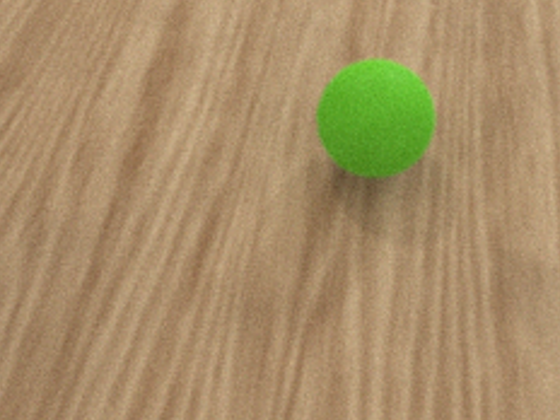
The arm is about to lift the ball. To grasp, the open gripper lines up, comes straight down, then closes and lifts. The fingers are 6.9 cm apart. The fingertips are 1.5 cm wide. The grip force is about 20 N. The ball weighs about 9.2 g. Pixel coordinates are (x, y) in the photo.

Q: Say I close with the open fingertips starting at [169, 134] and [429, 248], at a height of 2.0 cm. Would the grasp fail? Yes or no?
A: Yes
